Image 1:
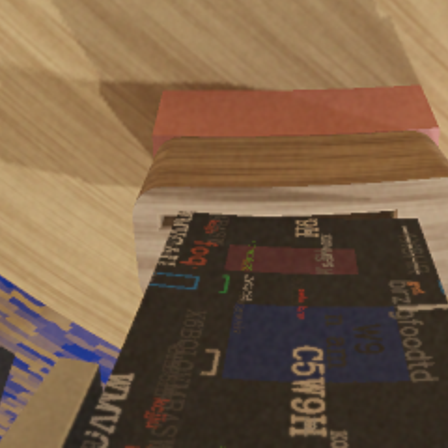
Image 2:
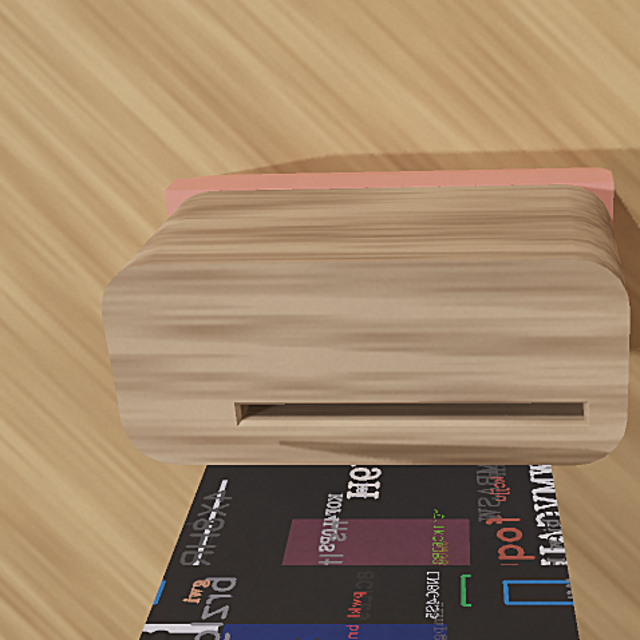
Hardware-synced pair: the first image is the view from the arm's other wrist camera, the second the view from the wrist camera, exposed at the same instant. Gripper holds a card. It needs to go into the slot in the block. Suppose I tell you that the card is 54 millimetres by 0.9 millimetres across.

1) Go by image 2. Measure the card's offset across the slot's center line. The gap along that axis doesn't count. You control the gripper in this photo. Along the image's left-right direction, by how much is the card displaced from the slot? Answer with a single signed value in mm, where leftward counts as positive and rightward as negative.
+3 mm
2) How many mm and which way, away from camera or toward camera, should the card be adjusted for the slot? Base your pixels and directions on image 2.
6 mm toward the camera.
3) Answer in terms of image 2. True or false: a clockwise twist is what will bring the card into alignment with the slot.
False
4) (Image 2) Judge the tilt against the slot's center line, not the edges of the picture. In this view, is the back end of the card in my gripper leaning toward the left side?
No
